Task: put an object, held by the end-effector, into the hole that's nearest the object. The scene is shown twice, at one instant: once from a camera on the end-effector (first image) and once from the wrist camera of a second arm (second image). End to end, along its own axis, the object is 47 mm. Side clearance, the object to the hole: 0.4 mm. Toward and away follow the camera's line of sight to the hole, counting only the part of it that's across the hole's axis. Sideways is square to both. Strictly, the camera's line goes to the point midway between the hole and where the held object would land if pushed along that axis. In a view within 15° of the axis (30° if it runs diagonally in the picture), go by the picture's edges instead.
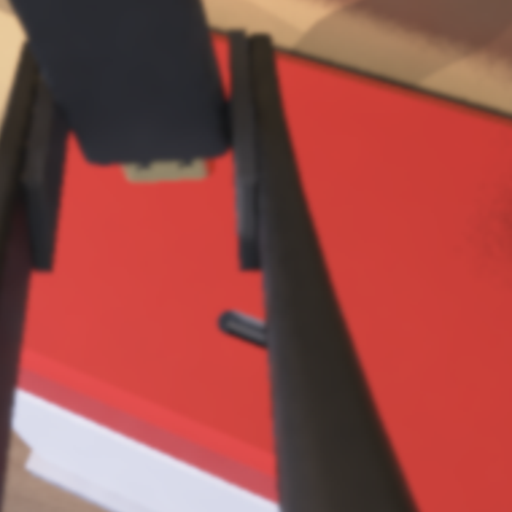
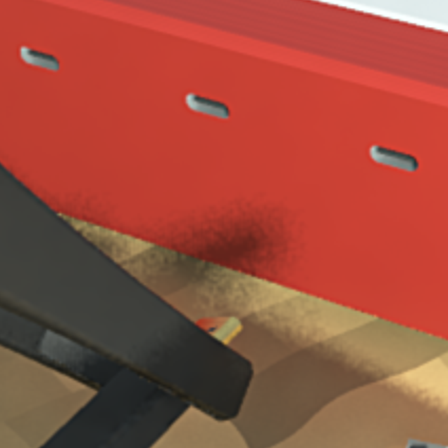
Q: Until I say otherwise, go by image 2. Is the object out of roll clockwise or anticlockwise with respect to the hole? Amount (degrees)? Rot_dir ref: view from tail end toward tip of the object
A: anticlockwise, 24°

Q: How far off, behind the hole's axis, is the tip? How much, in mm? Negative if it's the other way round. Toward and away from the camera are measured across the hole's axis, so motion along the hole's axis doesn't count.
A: -2.6
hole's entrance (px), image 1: [252, 331]
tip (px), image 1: [169, 168]
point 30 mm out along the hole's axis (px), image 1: [219, 236]
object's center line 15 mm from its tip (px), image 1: [141, 92]
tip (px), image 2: [220, 323]
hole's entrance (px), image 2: [394, 158]
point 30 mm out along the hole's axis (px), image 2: [302, 254]
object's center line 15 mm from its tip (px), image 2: [157, 386]
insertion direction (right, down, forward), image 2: [0.46, -0.60, 0.66]
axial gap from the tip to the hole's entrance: 52.7 mm
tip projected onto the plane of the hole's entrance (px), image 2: [395, 143]
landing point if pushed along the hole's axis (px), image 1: [241, 353]
